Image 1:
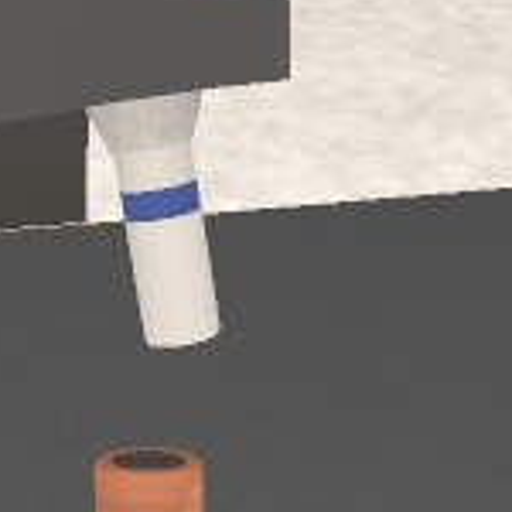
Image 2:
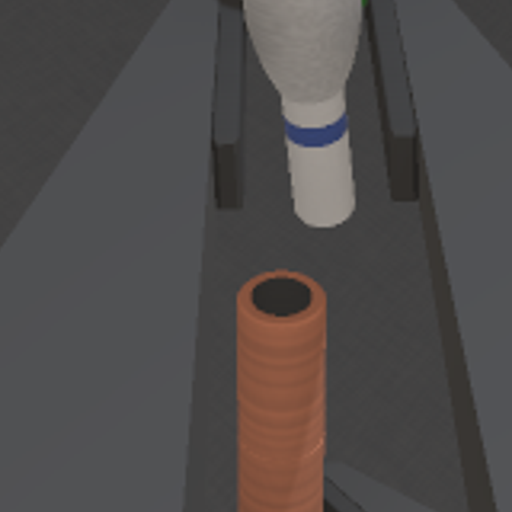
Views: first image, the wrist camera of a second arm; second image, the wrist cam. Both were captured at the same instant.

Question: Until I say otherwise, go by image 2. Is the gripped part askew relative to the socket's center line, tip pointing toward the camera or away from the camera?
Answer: Away
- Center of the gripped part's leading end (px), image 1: (183,336)
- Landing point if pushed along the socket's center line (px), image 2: (323,302)
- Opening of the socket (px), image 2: (281,296)
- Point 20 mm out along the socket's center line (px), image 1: (149,242)
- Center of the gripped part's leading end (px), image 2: (324,206)
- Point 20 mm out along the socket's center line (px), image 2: (282,139)
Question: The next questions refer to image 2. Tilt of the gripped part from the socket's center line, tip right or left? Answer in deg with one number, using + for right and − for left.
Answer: 6
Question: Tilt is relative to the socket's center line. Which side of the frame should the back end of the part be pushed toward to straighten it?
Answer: Right
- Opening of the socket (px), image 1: (148,460)
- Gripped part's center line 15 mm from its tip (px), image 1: (154,166)
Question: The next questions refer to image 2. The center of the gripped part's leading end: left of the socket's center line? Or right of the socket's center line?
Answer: Right
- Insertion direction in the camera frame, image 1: [0.00, 0.96, 0.29]
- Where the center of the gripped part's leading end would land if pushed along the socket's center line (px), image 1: (182,470)
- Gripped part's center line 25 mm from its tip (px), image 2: (304,17)
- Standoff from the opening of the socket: 12.2 mm
